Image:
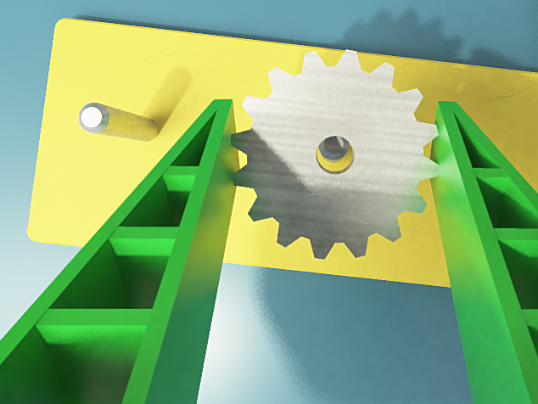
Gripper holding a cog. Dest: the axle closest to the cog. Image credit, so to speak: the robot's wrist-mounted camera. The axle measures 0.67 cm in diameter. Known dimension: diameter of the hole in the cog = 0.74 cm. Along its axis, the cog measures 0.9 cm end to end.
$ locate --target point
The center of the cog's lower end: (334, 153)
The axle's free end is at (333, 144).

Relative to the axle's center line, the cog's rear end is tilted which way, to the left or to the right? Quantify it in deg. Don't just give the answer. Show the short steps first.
Leading end at (334, 153)
10 mm back along its center line: (335, 155)
If it were straight, that would be at (335, 151)
The difference has a component of 0.2 px to the right
At about 5.25 px/mm, that's 0.2 / 5.25 = 0.0 mm
Its rear end leans asin(0.0 / 10) = 0° that way
=> 0°
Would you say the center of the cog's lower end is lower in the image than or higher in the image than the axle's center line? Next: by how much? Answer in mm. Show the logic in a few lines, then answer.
Leading end at (334, 153), axle at (333, 144)
Gap along the axis ≈ 4.2 mm
Pushed straight on, it lands at (334, 153)
Its miss has a component of 9.4 px toward the bottom of the picture
Scale that way ≈ 4.65 px/mm
Offset = 9.4 / 4.65 = 2.0 mm
=> Lower, 2.0 mm
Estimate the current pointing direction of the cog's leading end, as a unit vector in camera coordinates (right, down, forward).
[-0.02, -0.03, 1.00]
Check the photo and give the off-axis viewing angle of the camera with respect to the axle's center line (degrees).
3°
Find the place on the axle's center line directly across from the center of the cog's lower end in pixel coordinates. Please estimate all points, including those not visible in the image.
(333, 143)
